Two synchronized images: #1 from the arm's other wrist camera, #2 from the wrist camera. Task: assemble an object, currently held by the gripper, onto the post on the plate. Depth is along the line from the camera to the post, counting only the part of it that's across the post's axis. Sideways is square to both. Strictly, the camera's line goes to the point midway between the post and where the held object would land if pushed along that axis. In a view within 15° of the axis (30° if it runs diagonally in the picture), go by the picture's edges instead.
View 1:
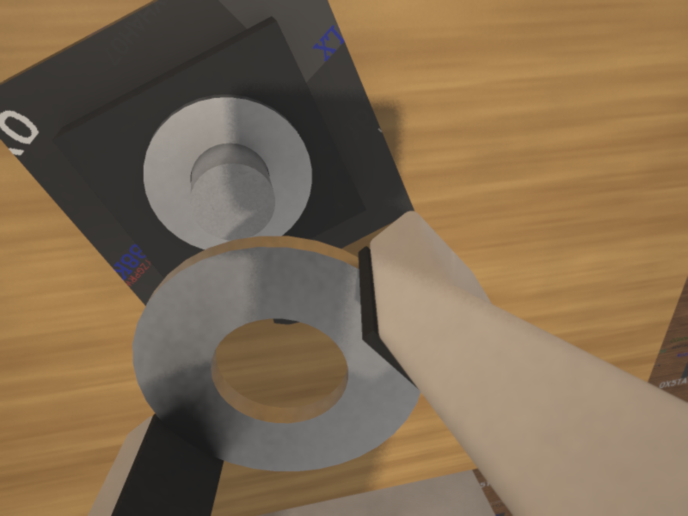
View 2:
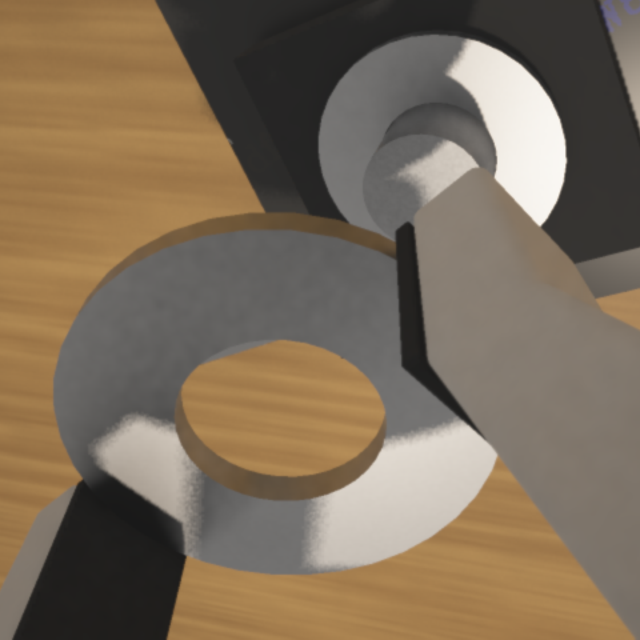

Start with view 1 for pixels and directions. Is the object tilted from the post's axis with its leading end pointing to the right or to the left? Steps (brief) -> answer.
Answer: Leading end at (282, 359)
10 mm back along its center line: (276, 399)
If it were straight, that would be at (289, 398)
The difference has a component of 13.5 px to the left
At about 6.08 px/mm, that's 13.5 / 6.08 = 2.2 mm
Its tail end leans asin(2.2 / 10) = 13° that way, so its leading end points to the right
Final answer: right
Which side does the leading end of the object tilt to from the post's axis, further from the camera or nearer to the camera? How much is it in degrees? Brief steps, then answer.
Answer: Leading end at (282, 359)
10 mm back along its center line: (276, 399)
If it were straight, that would be at (289, 398)
The difference has a component of 1.1 px nearer to the camera
At about 4.36 px/mm, that's 1.1 / 4.36 = 0.3 mm
Its tail end leans asin(0.3 / 10) = 2° that way, so its leading end points further from the camera
Final answer: 2° further
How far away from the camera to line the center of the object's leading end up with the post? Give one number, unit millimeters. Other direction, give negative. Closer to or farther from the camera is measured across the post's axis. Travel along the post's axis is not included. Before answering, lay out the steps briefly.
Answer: View 1: leading end at (282, 359), post at (233, 203)
View 2: leading end at (284, 402), post at (423, 193)
Let g be the gap along the axis, d the offset away from view 1's camera, and s the offset to the right in view 1
s ≈ 5.4 mm
In view 1 it looks 29.0 mm out along the axis: 0.41 g + 0.91 d - 0.04 s = 29.0
In view 2 it looks 29.0 mm out along the axis: 0.45 g - 0.84 d + 0.32 s = 29.0
Solving: g = 65.5 mm, d = 2.6 mm
Final answer: -2.6
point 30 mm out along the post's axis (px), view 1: (239, 255)
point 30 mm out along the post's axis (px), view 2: (391, 274)
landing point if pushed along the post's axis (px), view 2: (395, 178)
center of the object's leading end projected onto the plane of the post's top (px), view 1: (253, 209)
